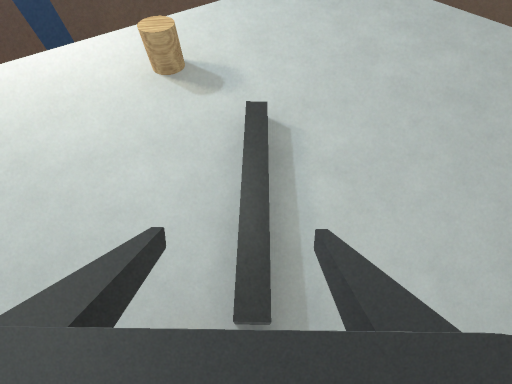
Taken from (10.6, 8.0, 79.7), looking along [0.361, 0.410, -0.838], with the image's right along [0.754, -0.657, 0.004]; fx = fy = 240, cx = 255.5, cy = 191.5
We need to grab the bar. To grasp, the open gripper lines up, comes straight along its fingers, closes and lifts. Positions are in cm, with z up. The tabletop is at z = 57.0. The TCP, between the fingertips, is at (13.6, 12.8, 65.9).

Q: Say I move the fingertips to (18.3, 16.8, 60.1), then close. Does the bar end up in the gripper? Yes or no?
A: No
